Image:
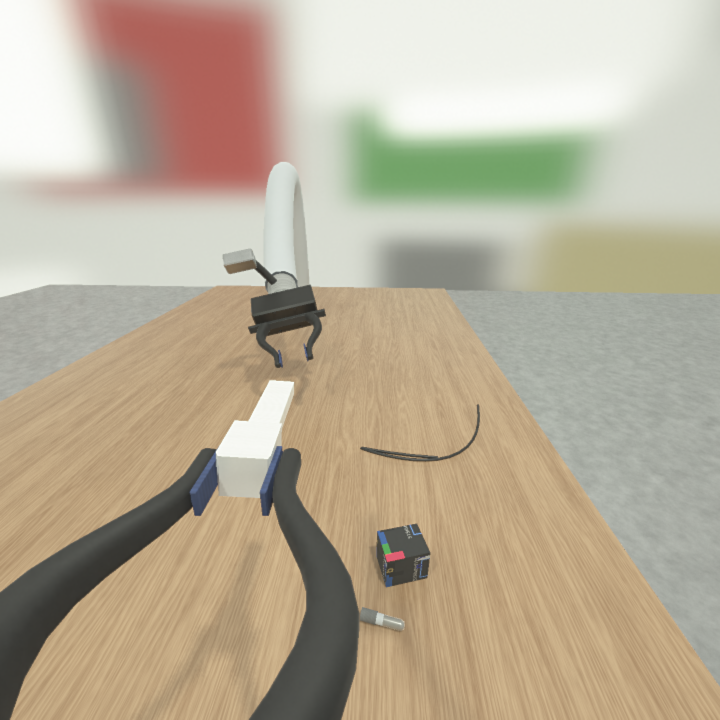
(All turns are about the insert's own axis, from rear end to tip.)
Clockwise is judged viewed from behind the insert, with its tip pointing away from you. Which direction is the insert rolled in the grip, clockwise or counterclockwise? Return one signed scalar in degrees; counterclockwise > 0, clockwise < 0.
-5
